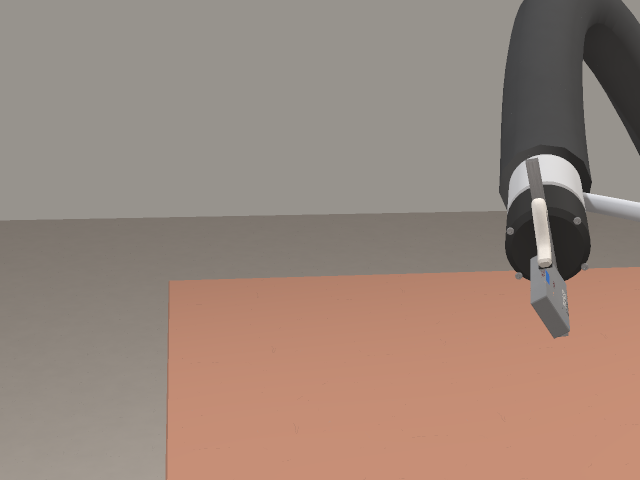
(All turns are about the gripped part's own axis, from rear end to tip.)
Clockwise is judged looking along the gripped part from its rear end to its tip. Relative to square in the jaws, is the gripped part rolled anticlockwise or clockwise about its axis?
clockwise
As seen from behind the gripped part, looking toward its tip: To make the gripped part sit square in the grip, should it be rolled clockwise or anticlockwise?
anticlockwise
